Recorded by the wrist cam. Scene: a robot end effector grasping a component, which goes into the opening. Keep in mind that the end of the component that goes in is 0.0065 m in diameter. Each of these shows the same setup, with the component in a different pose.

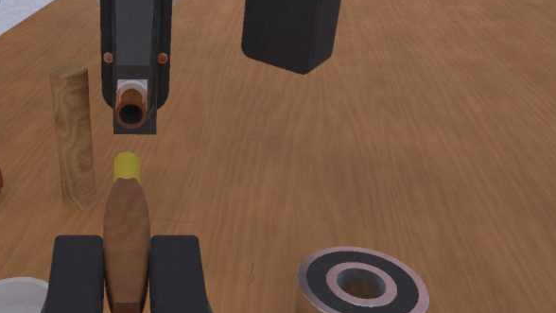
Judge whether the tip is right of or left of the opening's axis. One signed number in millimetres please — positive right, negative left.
-1
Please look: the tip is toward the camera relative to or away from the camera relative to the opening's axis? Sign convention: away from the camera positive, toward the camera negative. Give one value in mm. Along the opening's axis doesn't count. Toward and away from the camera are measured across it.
-2

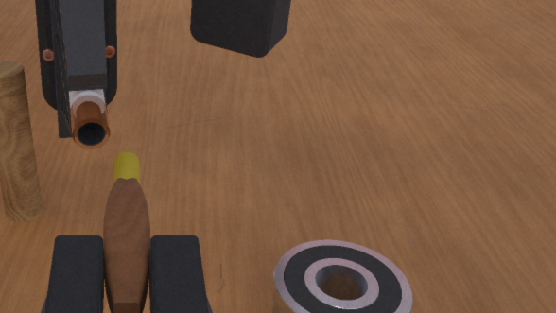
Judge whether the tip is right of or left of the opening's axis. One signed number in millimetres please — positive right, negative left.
8
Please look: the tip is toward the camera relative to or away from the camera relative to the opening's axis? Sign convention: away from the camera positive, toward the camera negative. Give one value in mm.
8

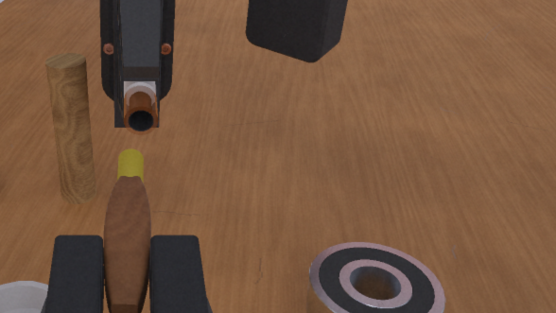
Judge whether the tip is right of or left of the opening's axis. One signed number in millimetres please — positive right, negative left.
-3

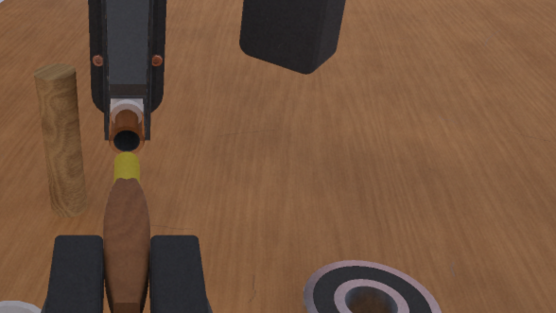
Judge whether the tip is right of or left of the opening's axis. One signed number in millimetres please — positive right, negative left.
0
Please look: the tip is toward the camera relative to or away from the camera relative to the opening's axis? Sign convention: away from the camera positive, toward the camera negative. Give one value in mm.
0

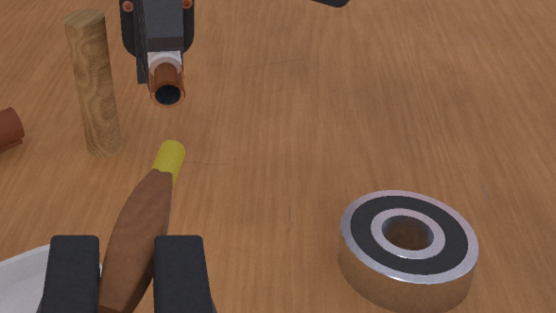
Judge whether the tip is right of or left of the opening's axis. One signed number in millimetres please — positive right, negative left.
0
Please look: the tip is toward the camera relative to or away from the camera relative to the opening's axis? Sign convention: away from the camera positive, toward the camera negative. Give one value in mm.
2

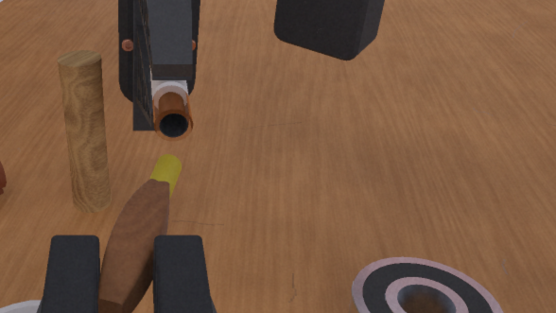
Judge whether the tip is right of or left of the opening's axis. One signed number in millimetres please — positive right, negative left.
-2
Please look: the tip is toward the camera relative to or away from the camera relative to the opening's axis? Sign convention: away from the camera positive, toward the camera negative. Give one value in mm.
11
